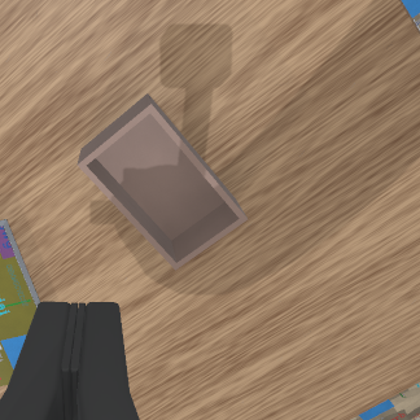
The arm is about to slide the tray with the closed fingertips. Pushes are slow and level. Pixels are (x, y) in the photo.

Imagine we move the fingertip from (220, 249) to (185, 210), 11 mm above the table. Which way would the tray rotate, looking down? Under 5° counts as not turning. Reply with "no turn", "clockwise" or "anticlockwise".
no turn
